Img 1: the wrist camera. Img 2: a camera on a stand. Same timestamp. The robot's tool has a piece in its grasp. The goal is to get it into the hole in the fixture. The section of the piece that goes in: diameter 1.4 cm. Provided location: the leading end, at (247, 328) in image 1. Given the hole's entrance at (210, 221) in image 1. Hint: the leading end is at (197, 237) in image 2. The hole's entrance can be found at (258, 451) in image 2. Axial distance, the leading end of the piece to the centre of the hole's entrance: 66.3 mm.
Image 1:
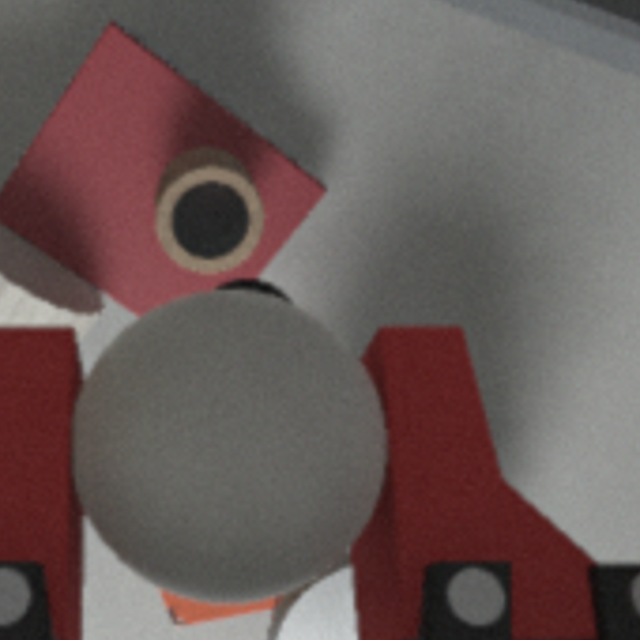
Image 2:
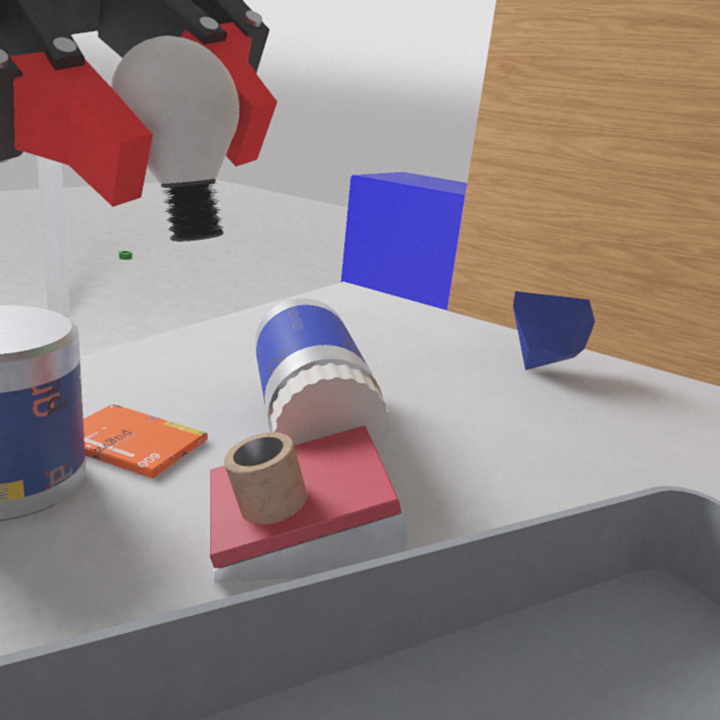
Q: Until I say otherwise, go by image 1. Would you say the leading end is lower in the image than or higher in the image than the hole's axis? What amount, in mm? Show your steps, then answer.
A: Leading end at (247, 328), hole at (210, 221)
Gap along the axis ≈ 66.3 mm
Pushed straight in, it lands at (212, 202)
Its miss has a component of 18.7 px up in the image
Scale that way ≈ 5.15 px/mm
Offset = 18.7 / 5.15 = 3.6 mm
So: 3.6 mm higher
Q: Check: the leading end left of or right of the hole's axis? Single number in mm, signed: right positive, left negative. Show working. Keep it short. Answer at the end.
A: Leading end at (247, 328), hole at (210, 221)
Gap along the axis ≈ 66.3 mm
Pushed straight in, it lands at (212, 202)
Its miss has a component of 2.0 px right
Scale that way ≈ 5.18 px/mm
Offset = 2.0 / 5.18 = 0.4 mm
So: 0.4
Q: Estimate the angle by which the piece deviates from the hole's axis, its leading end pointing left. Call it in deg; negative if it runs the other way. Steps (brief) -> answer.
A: Leading end at (247, 328)
30 mm back along its center line: (227, 438)
If it were straight, that would be at (277, 441)
The difference has a component of 50.1 px left
At about 10.33 px/mm, that's 50.1 / 10.33 = 4.8 mm
Its rear end leans asin(4.8 / 30) = 9° that way, so its leading end points right
So: -9
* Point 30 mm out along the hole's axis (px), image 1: (221, 268)
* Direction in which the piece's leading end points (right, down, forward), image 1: [0.16, -0.44, 0.88]
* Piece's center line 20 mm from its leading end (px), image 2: (184, 155)
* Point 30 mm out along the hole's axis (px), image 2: (230, 361)
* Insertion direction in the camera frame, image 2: [0.20, 0.89, 0.41]
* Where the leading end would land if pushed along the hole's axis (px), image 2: (264, 454)
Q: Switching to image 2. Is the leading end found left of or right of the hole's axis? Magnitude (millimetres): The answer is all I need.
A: 1.5 mm right
